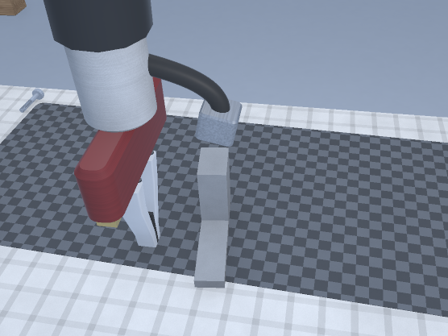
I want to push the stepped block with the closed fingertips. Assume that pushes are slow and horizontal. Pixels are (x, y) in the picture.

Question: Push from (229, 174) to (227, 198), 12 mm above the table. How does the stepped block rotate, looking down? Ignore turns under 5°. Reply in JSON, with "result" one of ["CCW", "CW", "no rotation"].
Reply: {"result": "CW"}
